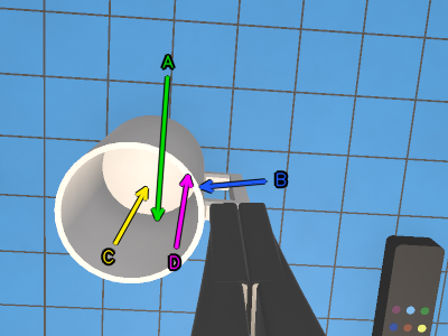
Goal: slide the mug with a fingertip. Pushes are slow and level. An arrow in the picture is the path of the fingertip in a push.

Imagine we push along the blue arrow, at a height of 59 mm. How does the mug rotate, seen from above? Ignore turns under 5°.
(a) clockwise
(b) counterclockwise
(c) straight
c
